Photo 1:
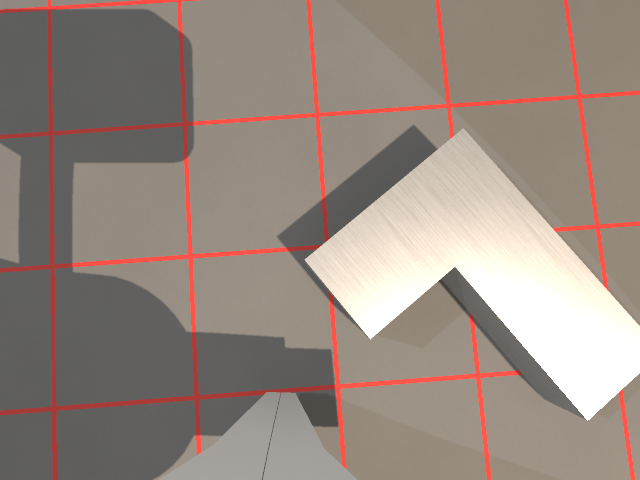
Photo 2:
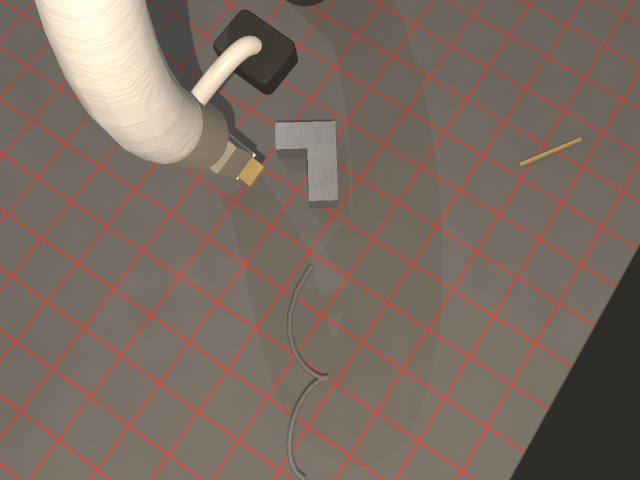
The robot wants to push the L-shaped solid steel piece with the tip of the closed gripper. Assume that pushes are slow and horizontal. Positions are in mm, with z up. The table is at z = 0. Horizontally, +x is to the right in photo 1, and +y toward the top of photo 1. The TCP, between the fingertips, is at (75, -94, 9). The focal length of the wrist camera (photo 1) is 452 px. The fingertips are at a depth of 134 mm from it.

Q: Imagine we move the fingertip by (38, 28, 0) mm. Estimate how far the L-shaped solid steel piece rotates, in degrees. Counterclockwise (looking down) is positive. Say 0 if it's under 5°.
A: 0

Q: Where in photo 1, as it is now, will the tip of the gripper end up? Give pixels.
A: (407, 309)

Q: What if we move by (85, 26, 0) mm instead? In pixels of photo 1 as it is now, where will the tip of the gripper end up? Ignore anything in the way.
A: (562, 316)

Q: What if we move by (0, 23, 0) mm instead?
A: (281, 325)

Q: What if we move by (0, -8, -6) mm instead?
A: (282, 425)

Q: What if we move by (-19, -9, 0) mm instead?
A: (216, 434)
